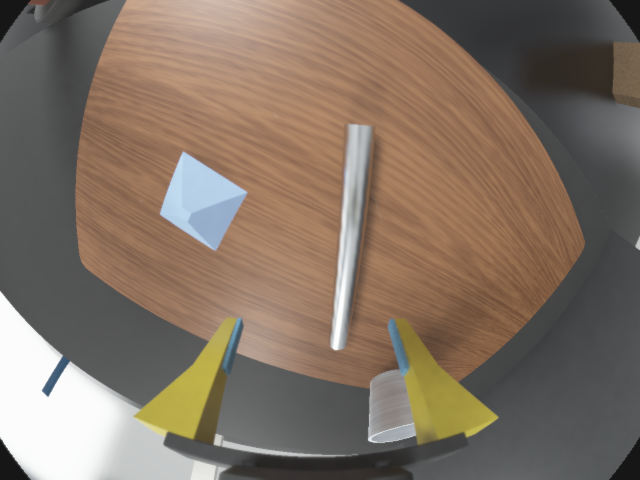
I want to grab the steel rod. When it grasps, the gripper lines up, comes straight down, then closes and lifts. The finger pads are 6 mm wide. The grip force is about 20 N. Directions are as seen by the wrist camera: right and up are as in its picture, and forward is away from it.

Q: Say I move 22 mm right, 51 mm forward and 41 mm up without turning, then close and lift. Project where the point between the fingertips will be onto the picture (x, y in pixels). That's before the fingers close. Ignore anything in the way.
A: (348, 240)

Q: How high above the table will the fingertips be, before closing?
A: 7 mm

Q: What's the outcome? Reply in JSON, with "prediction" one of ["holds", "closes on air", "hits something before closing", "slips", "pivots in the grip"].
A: {"prediction": "holds"}
